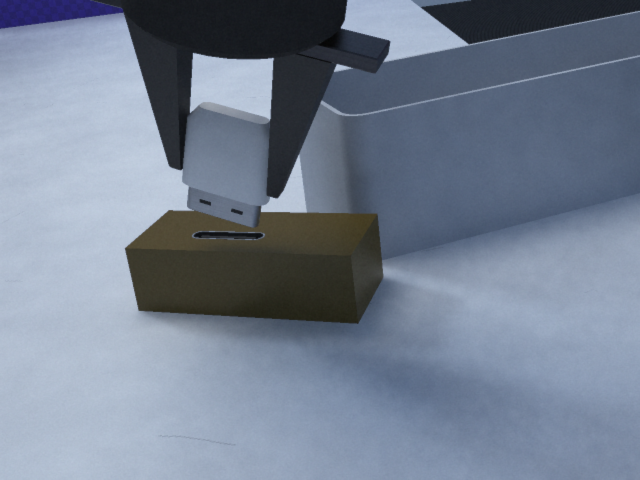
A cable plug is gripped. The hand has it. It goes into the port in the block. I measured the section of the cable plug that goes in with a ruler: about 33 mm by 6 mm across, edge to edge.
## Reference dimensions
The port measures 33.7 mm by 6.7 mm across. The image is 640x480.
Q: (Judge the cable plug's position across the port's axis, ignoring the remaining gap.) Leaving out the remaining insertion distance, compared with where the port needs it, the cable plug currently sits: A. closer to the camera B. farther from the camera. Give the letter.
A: A
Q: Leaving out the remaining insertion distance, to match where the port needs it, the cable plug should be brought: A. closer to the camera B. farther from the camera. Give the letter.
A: B
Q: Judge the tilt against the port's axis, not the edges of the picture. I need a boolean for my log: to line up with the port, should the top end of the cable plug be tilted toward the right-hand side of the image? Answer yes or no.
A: no
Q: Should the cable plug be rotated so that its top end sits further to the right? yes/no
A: no
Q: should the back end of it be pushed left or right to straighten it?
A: left
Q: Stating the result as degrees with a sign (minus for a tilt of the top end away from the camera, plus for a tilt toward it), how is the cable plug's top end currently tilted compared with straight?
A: +9°
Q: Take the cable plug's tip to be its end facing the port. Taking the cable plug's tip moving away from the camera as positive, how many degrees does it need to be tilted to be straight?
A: -9°
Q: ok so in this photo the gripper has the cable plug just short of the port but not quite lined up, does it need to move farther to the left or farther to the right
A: farther to the right
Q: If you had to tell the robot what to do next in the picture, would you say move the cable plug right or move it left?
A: I'd say move it right.
